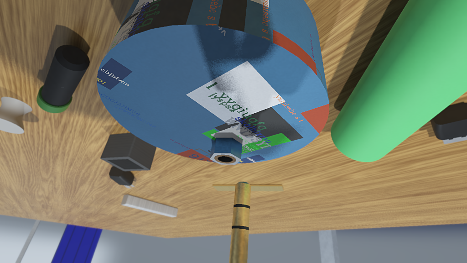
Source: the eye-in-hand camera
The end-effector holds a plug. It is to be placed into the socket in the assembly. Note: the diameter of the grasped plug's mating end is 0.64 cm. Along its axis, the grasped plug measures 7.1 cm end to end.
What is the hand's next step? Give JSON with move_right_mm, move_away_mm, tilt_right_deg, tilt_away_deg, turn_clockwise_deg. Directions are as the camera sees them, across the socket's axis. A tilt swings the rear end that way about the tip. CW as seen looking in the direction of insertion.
{"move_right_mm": -8.4, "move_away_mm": 0.4, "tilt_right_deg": 0, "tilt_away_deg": 0, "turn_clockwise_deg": 0}
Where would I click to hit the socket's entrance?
[225, 159]
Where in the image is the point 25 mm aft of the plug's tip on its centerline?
[238, 252]
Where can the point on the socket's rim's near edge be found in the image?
[225, 156]
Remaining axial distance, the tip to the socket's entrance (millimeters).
9.9 mm
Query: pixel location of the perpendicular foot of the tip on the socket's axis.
[222, 181]
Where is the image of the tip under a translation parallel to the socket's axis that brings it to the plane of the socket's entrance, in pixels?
[244, 160]
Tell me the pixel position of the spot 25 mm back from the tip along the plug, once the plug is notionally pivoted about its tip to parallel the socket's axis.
[238, 252]
